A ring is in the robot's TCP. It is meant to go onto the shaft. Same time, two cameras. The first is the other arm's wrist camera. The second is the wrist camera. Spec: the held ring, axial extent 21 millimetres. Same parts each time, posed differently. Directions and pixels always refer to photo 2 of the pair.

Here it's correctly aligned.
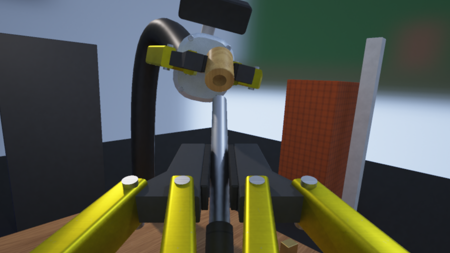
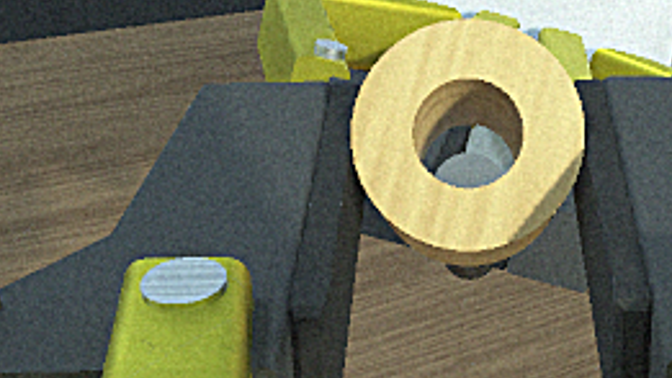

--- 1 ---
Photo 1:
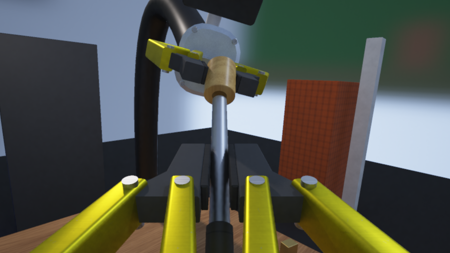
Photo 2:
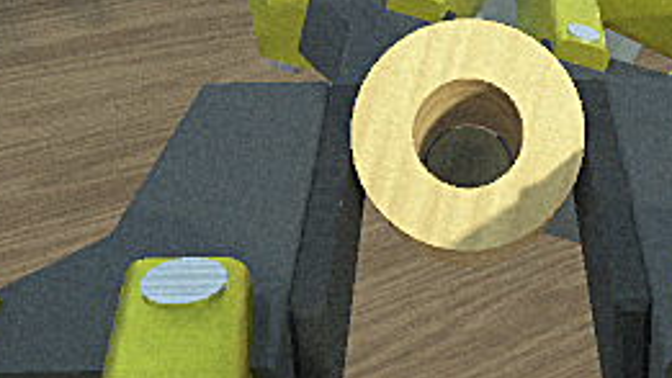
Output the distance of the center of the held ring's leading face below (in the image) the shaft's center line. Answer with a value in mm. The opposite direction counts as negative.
0.1
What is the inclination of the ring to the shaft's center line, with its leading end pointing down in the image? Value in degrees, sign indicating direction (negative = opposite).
7.6
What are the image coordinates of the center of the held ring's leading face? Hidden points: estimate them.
(468, 169)
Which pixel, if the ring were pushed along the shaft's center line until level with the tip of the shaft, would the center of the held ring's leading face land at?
(468, 168)
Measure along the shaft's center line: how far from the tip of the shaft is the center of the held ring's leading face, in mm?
3.8 mm

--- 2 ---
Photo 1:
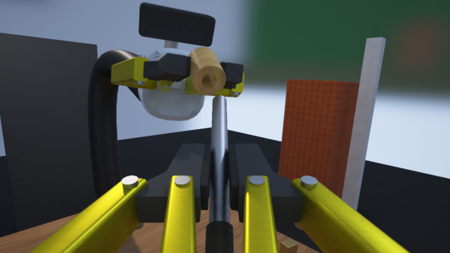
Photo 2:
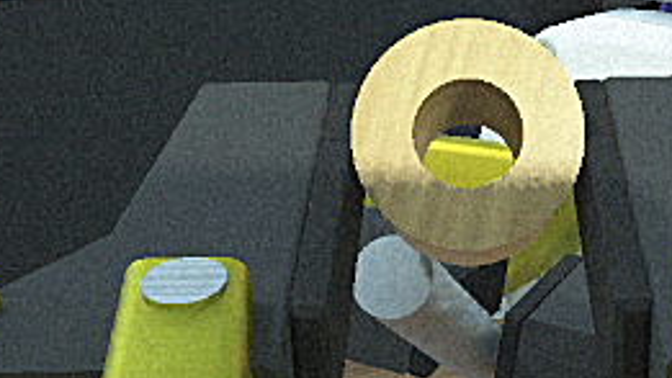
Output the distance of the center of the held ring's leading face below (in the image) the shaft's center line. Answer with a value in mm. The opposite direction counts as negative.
-8.3
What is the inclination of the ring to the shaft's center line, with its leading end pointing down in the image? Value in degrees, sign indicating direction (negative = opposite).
-9.6
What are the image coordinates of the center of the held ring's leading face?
(468, 169)
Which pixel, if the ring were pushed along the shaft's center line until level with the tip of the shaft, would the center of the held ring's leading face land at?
(475, 178)
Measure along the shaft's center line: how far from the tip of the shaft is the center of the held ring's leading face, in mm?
2.8 mm

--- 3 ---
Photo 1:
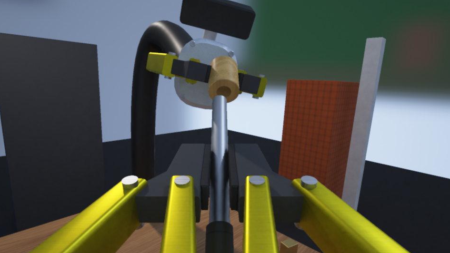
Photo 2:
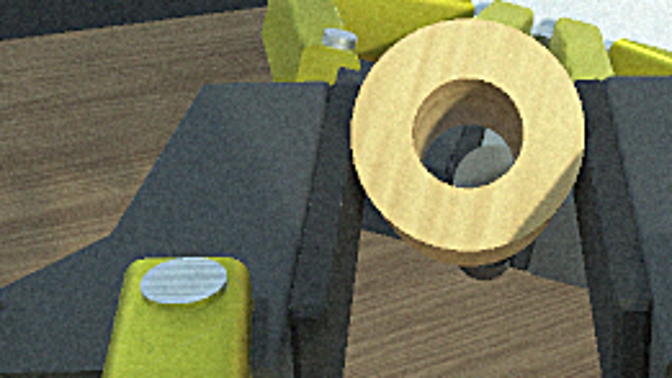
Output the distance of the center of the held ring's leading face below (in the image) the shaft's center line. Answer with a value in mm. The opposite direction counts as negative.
-0.5
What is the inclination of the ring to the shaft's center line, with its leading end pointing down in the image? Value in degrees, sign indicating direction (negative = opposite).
0.0
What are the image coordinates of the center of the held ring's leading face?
(468, 169)
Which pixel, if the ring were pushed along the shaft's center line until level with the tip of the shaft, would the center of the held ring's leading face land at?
(468, 178)
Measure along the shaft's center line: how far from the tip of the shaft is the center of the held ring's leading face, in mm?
7.0 mm

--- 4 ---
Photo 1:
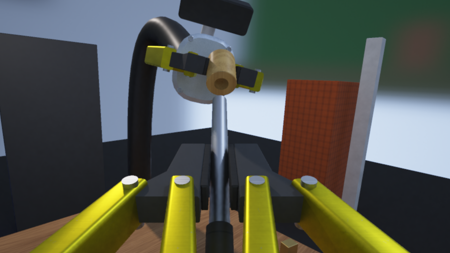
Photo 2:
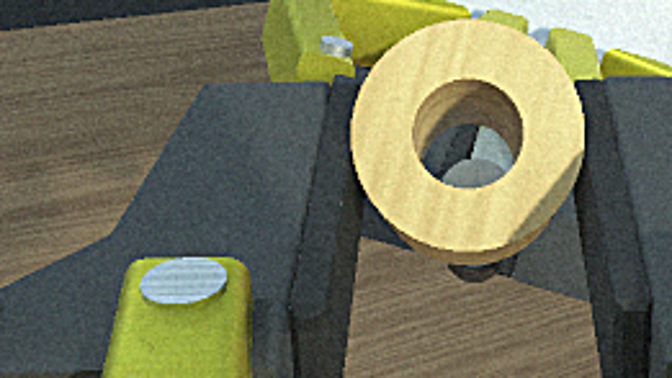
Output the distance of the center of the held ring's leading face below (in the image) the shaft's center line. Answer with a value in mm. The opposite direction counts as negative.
-1.2
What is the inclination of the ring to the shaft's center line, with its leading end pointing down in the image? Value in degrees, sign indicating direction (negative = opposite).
0.0
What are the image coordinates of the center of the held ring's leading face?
(468, 169)
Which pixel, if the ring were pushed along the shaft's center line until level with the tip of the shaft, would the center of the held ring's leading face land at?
(469, 184)
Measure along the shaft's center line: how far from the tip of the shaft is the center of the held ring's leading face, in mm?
12.4 mm

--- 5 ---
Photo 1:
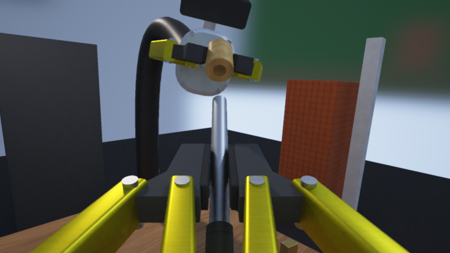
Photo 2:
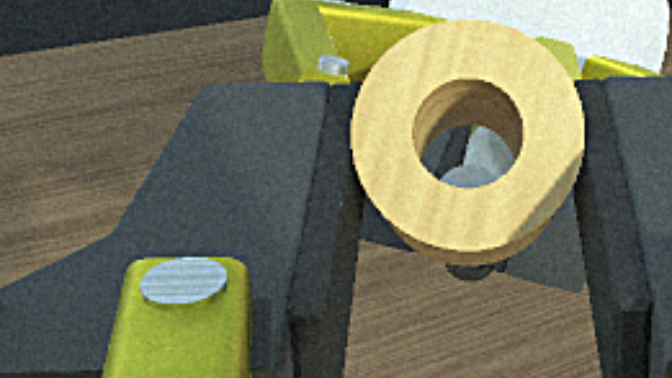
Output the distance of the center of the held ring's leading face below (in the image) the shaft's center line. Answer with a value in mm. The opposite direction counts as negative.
0.0
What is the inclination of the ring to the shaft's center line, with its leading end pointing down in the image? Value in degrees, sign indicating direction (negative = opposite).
0.0
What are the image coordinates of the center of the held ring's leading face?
(468, 169)
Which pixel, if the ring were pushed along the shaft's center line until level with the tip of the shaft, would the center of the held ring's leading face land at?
(469, 199)
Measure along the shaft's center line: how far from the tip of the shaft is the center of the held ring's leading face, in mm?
26.0 mm
